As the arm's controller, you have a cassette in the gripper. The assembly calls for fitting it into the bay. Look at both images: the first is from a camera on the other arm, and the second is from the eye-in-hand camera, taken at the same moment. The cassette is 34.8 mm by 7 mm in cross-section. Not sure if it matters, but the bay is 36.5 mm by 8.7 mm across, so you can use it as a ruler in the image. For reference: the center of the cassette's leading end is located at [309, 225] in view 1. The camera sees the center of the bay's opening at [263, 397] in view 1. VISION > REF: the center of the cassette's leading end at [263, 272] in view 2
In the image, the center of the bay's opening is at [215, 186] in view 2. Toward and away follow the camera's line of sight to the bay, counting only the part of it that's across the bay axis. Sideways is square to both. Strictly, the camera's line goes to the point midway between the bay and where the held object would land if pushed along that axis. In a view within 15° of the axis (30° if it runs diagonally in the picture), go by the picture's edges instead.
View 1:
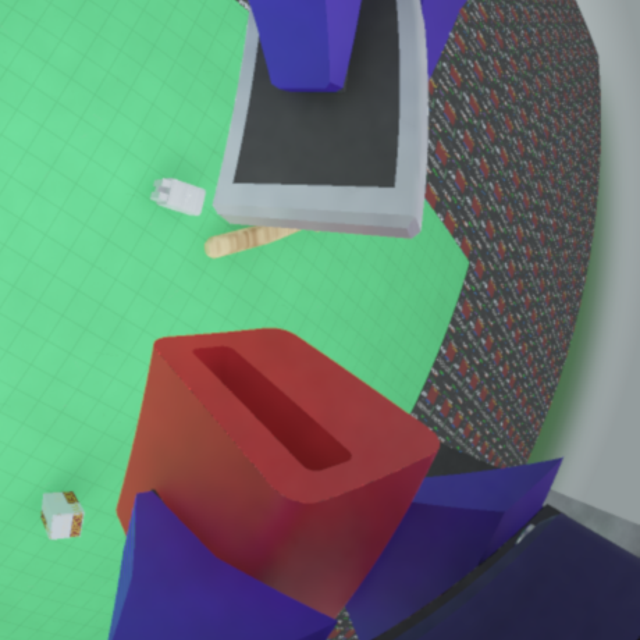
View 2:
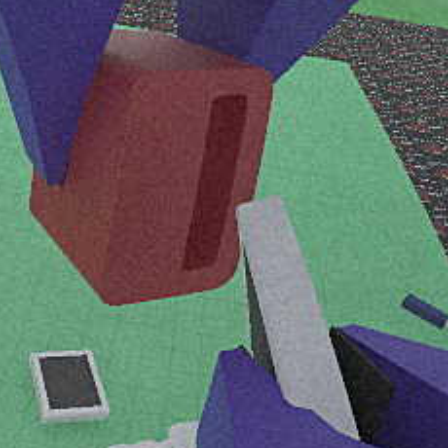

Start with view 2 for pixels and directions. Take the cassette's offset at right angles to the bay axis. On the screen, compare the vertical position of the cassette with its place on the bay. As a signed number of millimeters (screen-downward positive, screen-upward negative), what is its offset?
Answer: +7 mm
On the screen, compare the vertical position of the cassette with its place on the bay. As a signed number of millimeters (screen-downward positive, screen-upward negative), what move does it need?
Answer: -7 mm
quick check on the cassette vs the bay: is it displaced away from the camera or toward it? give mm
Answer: toward the camera, 2 mm
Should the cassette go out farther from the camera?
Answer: Yes
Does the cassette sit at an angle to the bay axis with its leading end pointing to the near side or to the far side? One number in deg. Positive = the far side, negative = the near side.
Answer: 7.7
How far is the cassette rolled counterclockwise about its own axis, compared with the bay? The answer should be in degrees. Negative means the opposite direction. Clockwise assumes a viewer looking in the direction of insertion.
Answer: 23.9
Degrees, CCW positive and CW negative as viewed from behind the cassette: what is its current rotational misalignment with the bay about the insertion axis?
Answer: 23.9°
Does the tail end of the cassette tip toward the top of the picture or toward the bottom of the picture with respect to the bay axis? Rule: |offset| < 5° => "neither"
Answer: Down
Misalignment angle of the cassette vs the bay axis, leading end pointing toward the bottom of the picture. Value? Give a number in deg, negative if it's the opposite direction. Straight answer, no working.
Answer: -25.0
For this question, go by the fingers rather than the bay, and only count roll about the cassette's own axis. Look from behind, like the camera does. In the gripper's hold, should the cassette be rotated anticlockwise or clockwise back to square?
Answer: It should be rotated clockwise by 22.6 degrees.
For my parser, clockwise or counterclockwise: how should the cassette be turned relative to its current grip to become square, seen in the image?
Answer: clockwise
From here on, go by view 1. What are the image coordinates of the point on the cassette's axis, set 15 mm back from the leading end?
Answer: [324, 135]
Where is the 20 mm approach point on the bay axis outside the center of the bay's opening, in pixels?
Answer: [294, 270]
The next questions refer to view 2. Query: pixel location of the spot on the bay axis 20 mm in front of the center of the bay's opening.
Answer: [278, 228]
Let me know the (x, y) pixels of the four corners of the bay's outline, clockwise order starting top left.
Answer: [212, 95], [249, 93], [215, 266], [179, 272]
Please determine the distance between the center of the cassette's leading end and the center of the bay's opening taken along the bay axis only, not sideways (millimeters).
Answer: 25 mm
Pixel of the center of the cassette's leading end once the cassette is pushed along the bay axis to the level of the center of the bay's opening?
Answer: [185, 212]
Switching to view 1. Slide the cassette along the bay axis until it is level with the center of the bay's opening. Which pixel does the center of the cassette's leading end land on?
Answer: [276, 378]
